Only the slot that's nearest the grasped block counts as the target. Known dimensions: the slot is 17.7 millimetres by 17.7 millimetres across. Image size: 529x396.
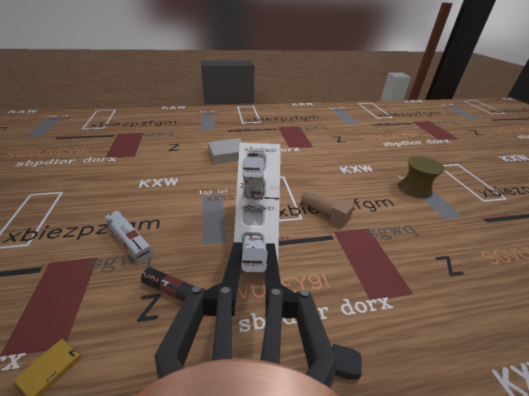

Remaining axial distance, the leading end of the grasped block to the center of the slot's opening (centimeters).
Hard to tell from nearly end-on: probably 0.00 to 1.10 cm. A look from the side would help.
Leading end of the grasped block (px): [251, 244]
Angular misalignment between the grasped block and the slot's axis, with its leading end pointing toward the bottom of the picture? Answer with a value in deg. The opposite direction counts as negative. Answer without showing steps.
-11
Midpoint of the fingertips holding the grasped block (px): [254, 249]
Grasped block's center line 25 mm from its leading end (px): [252, 248]
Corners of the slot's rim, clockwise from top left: [242, 233], [262, 234], [261, 255], [241, 254]
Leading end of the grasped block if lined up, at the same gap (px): [251, 244]
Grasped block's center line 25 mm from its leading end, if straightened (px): [251, 242]
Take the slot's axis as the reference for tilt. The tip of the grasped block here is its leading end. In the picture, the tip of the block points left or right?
left
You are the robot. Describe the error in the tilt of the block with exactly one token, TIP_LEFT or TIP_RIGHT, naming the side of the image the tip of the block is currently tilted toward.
TIP_LEFT
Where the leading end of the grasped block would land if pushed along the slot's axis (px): [251, 244]
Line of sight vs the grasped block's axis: 8°
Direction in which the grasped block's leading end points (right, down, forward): [-0.07, 0.03, 1.00]
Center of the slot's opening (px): [252, 244]
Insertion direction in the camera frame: [-0.02, 0.22, 0.97]
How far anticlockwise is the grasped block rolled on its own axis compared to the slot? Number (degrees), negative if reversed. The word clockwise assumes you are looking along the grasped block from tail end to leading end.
0
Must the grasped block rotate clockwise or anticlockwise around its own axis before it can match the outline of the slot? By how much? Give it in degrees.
0°
